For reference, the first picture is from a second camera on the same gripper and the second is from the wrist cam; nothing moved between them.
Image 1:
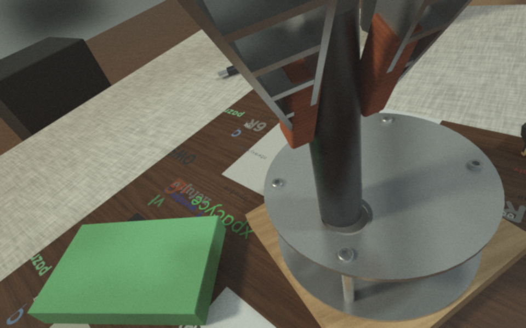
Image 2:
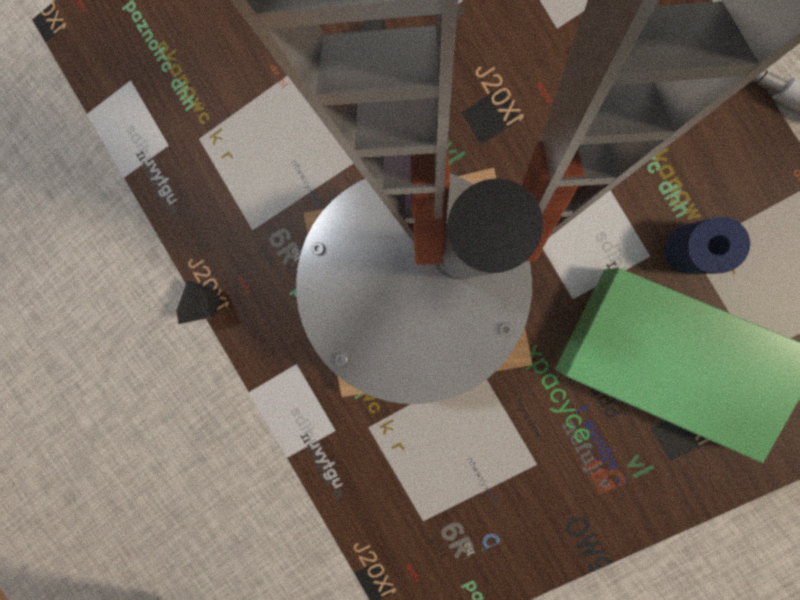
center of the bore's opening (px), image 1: [346, 213]
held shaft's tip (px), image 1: [340, 210]
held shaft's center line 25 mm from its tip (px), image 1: [337, 172]
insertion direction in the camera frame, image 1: [0.22, 0.72, 0.65]
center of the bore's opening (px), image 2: [457, 254]
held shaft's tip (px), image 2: [462, 257]
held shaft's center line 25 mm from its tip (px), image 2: [467, 252]
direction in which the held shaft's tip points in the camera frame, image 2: [0.11, -0.05, 0.99]
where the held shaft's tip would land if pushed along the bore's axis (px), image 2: [461, 257]
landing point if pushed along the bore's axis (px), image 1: [340, 212]
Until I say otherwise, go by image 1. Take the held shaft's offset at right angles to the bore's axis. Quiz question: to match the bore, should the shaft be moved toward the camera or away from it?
Toward it
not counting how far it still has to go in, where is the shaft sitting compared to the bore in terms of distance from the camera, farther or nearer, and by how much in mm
farther, 0.8 mm
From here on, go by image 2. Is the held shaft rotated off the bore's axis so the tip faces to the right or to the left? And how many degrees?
0°
